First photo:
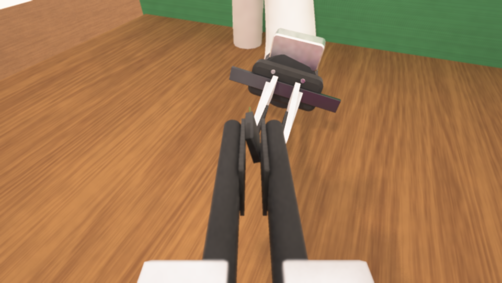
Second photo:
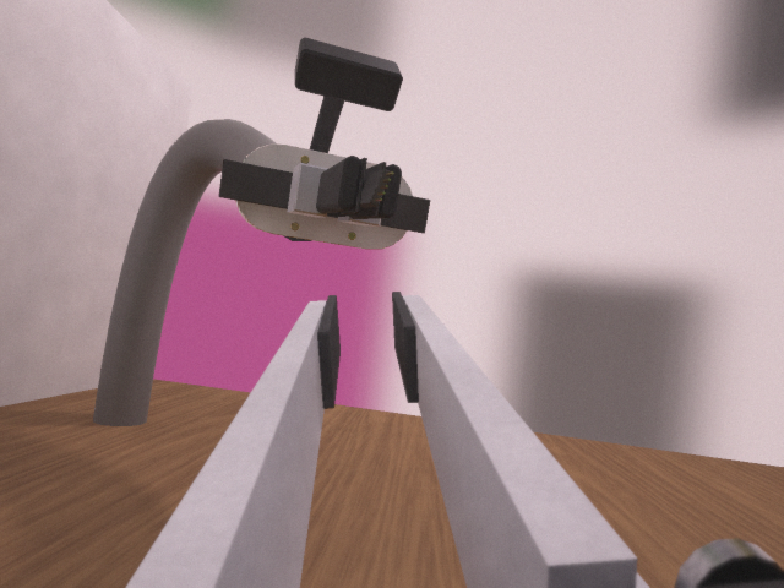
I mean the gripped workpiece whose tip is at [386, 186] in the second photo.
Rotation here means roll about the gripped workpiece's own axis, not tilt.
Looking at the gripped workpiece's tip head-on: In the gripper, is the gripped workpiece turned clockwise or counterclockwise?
Clockwise
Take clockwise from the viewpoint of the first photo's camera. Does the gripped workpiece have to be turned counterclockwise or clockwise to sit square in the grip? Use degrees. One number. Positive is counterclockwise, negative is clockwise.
-15.0
